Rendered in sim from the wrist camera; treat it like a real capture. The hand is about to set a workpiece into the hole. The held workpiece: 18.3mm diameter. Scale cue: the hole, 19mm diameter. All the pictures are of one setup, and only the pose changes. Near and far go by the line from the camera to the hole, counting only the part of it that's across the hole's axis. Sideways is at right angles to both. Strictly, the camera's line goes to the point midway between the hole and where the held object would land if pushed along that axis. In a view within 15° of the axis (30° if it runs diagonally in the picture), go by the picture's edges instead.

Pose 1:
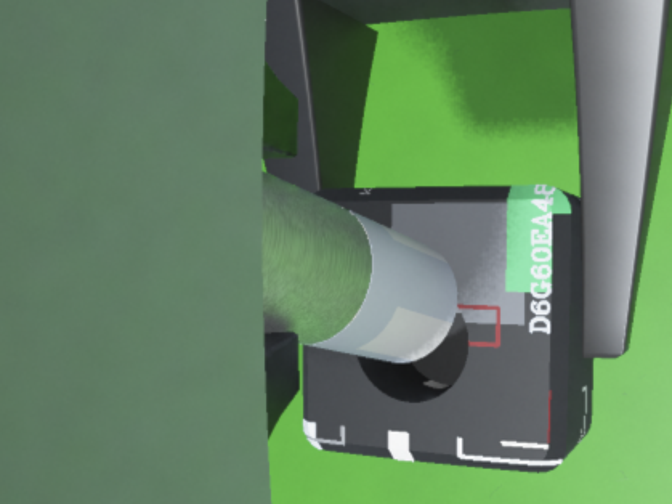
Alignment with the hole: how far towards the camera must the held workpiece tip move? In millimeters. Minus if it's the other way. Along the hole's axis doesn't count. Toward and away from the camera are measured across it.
-1.2
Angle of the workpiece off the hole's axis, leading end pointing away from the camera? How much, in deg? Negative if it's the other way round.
-6

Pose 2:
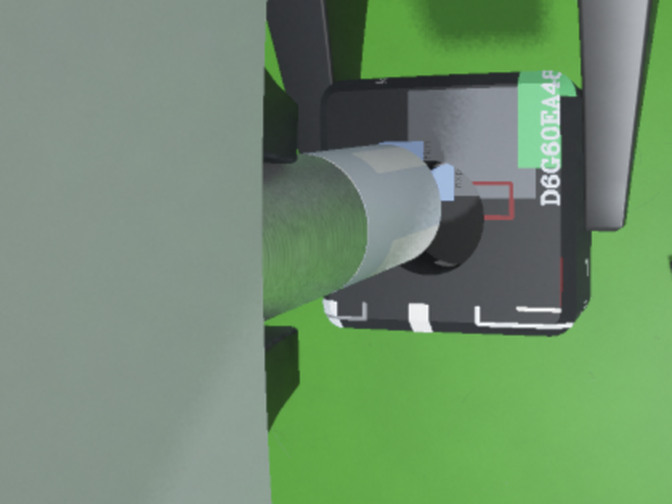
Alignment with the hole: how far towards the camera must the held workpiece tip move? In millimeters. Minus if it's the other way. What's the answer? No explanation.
2.5
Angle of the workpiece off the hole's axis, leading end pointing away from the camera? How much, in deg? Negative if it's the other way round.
-7

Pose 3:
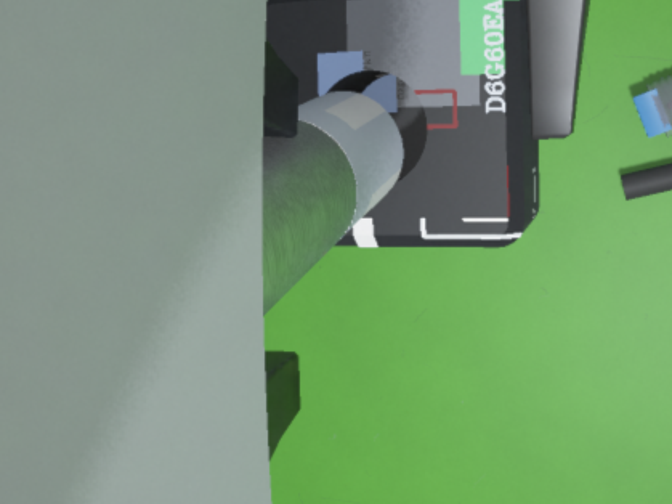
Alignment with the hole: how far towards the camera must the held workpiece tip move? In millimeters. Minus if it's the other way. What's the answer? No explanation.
2.1

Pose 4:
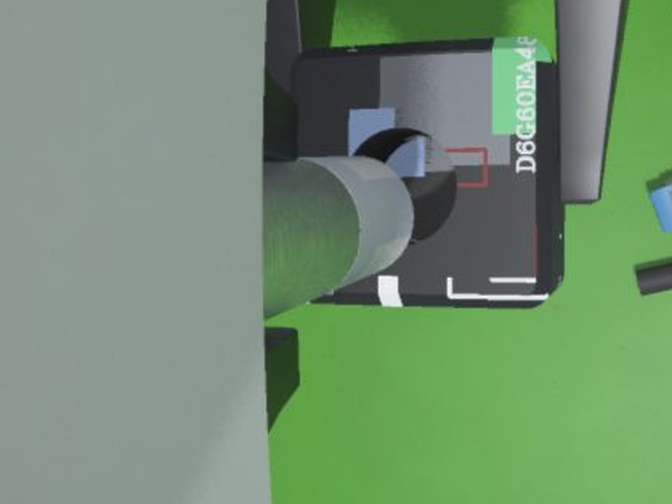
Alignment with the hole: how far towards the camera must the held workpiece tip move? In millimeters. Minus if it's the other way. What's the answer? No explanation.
4.6
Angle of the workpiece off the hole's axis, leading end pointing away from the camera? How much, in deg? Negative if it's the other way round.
-1

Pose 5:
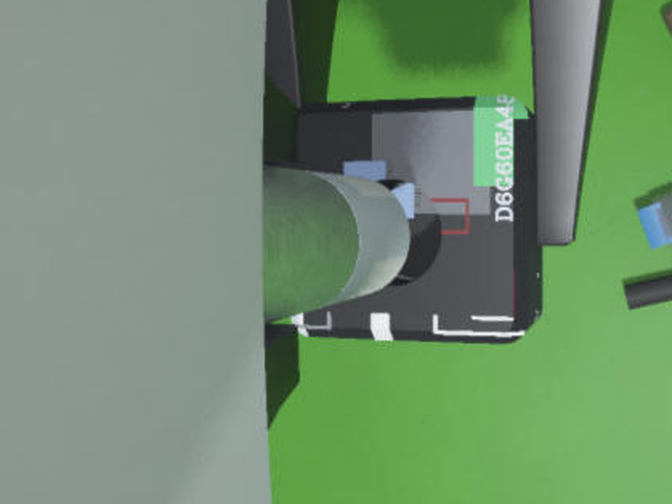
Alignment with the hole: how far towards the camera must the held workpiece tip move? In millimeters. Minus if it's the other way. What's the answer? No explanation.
0.0
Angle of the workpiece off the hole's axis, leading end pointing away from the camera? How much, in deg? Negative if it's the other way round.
0

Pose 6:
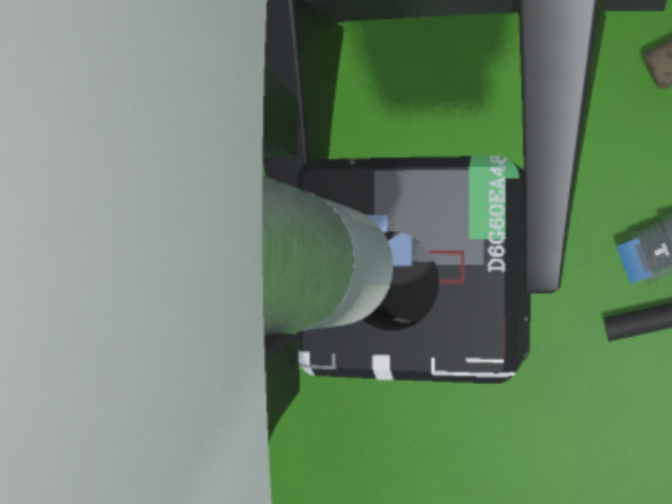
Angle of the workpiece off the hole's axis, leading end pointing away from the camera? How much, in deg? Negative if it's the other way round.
4

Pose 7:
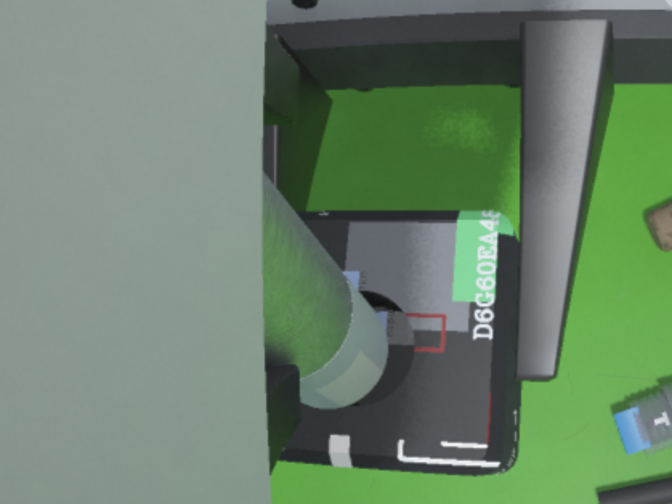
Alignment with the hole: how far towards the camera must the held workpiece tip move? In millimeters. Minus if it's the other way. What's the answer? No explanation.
1.4
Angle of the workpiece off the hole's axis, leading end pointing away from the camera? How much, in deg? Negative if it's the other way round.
2

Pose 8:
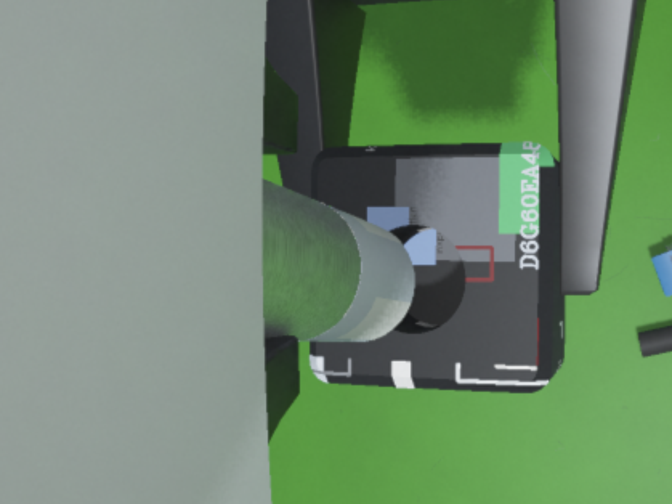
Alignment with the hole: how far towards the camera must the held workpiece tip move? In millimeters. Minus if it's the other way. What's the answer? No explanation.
3.4
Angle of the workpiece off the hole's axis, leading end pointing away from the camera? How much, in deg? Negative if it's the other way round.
0
